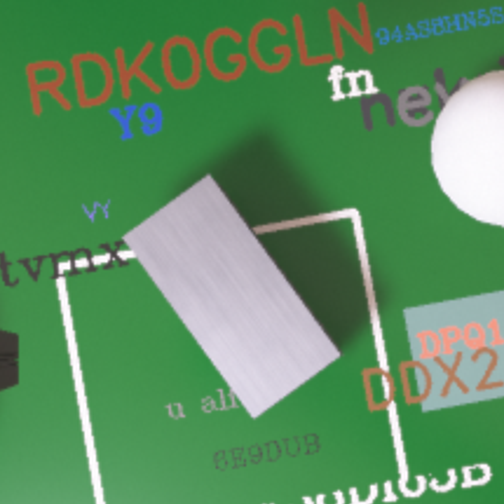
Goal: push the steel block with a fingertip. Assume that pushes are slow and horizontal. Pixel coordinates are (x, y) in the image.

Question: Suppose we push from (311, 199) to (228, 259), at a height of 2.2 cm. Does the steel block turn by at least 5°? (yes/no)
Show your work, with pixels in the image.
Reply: In the image, it goes mostly left.
The center of mass is at (237, 297).
The push's line passes above the center of mass.
Pushing left, above the center of mass, turns it counterclockwise.
Answer: yes
